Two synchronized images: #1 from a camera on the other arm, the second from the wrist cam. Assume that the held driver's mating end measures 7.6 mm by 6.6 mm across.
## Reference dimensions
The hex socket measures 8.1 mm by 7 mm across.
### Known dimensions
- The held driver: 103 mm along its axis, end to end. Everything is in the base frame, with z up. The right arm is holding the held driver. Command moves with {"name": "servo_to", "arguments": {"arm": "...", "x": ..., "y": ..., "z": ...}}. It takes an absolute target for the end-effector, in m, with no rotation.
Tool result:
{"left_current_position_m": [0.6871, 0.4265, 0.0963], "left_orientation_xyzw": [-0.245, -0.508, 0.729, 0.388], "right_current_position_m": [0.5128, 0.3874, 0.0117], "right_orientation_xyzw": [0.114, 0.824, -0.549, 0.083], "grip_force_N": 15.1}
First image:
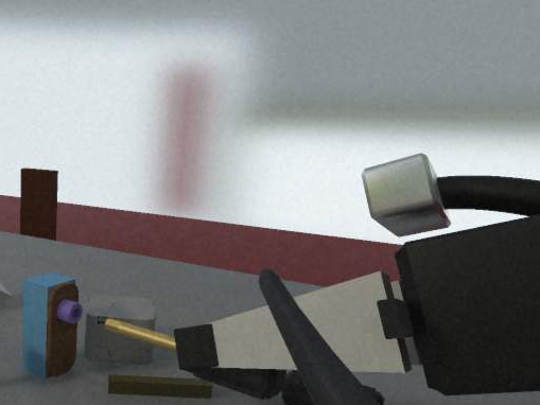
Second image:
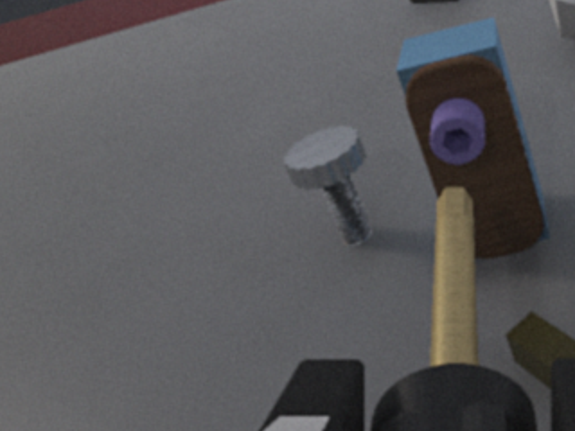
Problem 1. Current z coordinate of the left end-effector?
0.0963 m

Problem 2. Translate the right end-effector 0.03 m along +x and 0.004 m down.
{"name": "servo_to", "arguments": {"arm": "right", "x": 0.5428, "y": 0.3874, "z": 0.0077}}
